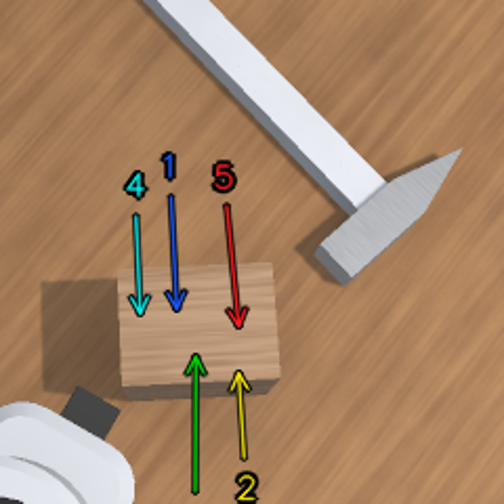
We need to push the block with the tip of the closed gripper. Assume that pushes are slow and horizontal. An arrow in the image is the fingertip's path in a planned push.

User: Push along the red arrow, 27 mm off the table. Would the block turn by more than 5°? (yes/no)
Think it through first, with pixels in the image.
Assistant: The push goes from [226, 205] to [238, 326].
In the image, it goes mostly down.
The center of mass is at [196, 336].
The push's line passes right of the center of mass.
Pushing down, right of the center of mass, turns it clockwise.
Answer: yes
